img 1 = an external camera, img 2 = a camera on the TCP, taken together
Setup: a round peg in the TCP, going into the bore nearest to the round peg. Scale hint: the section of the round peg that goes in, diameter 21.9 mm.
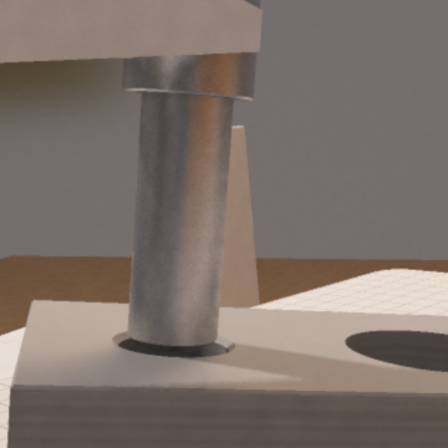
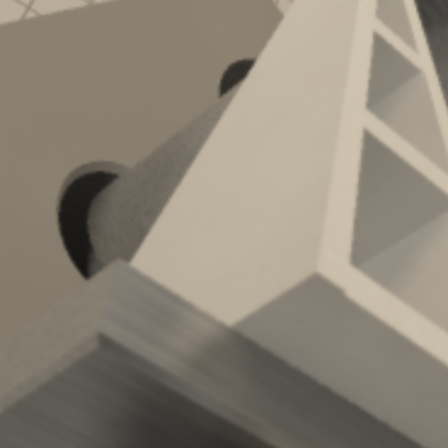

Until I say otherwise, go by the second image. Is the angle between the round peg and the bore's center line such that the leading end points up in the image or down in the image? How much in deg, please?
down, 0.1 degrees
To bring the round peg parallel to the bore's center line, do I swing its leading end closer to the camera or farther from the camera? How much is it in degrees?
closer, 0.1 degrees
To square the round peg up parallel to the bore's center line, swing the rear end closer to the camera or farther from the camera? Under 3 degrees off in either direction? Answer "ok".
ok
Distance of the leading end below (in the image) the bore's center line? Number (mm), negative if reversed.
2.2
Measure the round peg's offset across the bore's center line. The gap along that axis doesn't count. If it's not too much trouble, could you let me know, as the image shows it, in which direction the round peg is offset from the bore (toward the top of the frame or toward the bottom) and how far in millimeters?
Toward the bottom of the frame, 2.2 mm
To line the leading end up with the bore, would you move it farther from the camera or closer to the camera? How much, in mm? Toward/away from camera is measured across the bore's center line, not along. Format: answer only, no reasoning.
farther, 0.9 mm
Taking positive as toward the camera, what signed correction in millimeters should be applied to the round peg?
-0.9 mm
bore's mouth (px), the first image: (174, 342)
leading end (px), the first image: (171, 343)
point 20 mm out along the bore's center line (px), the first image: (179, 262)
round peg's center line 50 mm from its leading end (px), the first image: (185, 138)
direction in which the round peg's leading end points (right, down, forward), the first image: [-0.07, 0.99, 0.10]
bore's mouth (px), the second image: (125, 231)
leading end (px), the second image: (130, 242)
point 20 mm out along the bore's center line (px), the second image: (195, 179)
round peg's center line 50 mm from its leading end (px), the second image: (319, 103)
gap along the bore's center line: 0.2 mm
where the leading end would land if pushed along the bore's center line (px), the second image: (129, 243)
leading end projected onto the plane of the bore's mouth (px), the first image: (171, 344)
